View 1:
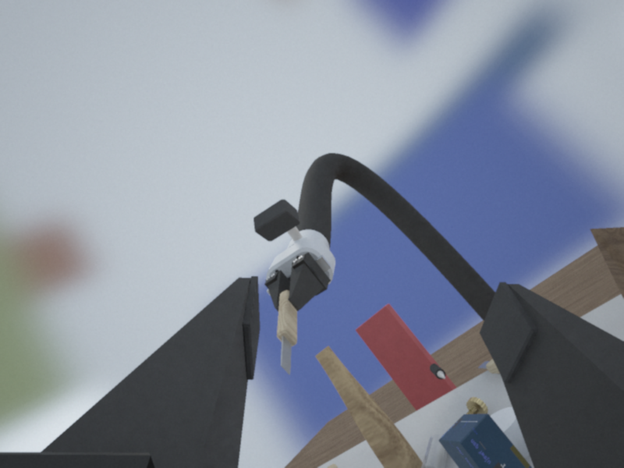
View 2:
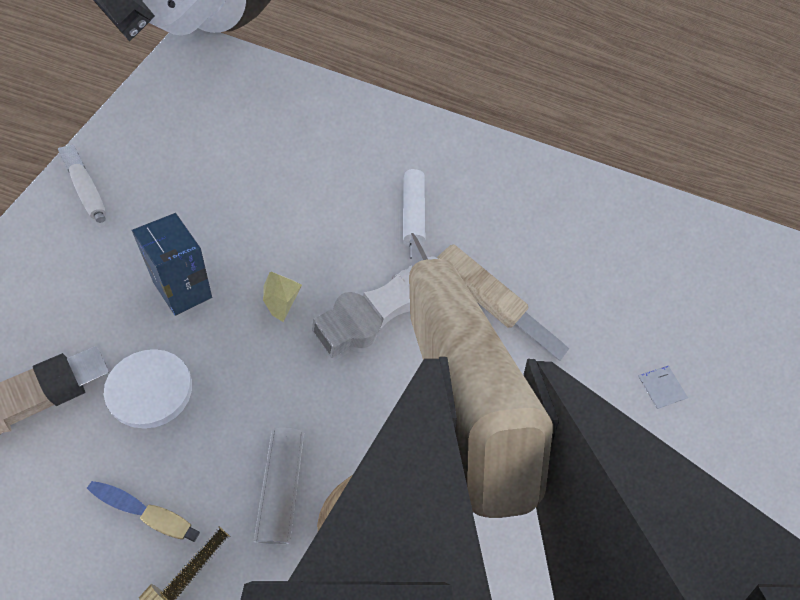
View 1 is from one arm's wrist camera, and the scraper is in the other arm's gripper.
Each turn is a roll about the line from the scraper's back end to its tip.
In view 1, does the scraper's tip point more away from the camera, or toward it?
Toward
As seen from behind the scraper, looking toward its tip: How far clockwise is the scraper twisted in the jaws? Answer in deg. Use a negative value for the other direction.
-5
